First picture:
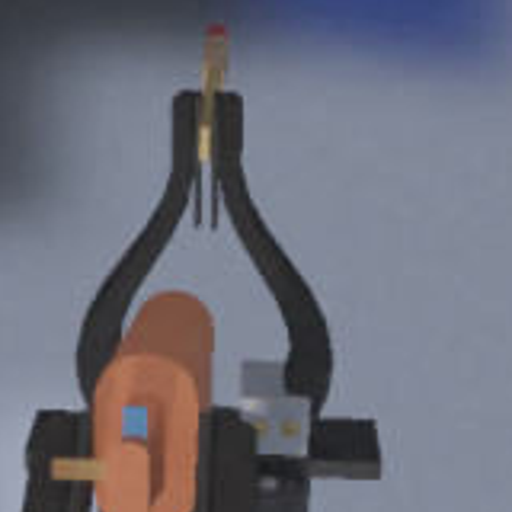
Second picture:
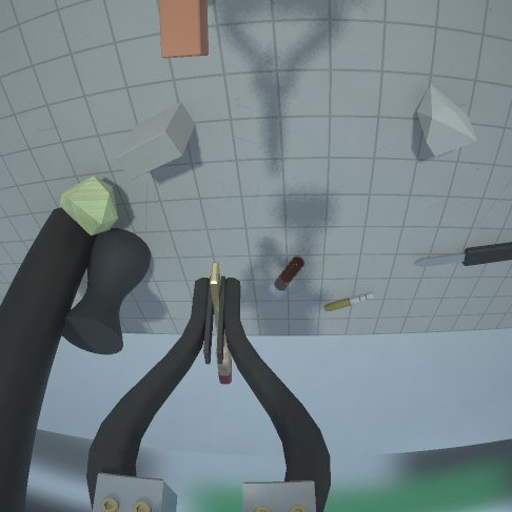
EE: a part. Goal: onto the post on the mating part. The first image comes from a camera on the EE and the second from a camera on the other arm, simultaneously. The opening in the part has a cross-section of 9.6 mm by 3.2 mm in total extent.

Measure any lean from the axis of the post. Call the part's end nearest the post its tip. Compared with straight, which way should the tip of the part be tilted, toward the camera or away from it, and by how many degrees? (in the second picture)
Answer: Away from the camera, 18°

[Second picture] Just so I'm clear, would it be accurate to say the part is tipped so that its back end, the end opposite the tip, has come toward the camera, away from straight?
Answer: No

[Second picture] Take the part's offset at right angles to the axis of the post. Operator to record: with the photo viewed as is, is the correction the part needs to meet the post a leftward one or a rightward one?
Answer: Rightward

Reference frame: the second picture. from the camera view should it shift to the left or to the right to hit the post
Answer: to the right

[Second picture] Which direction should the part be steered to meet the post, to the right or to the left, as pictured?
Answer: It should be steered to the right.

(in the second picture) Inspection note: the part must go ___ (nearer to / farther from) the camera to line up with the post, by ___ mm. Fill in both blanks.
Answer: Farther from, 7.1 mm

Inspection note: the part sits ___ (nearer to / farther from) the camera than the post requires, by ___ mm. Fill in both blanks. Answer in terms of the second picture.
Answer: Nearer to, 7.1 mm
